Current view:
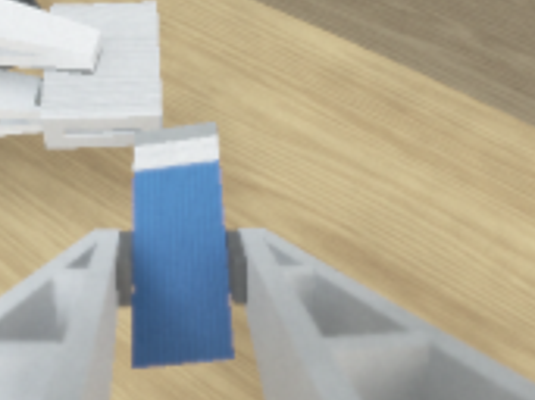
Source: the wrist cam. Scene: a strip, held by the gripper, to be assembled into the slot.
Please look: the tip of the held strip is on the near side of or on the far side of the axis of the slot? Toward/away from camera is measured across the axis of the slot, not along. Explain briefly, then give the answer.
Leading end at (175, 128), slot at (102, 132)
Gap along the axis ≈ 10.4 mm
Pushed straight in, it lands at (172, 91)
Its miss has a component of 39.5 px to the near side
Scale that way ≈ 3.03 px/mm
Offset = 39.5 / 3.03 = 13.0 mm
Answer: Near side

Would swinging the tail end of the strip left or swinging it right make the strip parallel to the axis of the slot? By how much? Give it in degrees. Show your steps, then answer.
Leading end at (175, 128)
50 mm back along its center line: (182, 352)
If it were straight, that would be at (190, 358)
The difference has a component of 8.5 px left
At about 6.07 px/mm, that's 8.5 / 6.07 = 1.4 mm
Its tail end leans asin(1.4 / 50) = 2° that way, so its leading end points right
Answer: Right, 2 degrees

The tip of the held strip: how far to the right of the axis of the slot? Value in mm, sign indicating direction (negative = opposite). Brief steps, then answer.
Leading end at (175, 128), slot at (102, 132)
Gap along the axis ≈ 10.4 mm
Pushed straight in, it lands at (172, 91)
Its miss has a component of 71.6 px right
Scale that way ≈ 4.58 px/mm
Offset = 71.6 / 4.58 = 15.6 mm
Answer: 15.6

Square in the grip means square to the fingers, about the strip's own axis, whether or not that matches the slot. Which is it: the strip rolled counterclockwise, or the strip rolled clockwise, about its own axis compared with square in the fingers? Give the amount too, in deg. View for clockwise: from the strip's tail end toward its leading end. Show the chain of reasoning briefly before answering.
Across its leading end, its midline runs from (134, 134) to (216, 123)
Square in the fingers, that would run from (133, 129) to (216, 128)
So it's rolled about 11° counterclockwise
Answer: Counterclockwise, 11 degrees

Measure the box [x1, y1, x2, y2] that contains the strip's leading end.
[134, 121, 216, 136]

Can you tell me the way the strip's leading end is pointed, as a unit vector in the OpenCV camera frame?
[-0.03, -0.73, 0.68]

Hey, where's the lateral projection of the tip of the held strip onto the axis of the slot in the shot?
(101, 169)
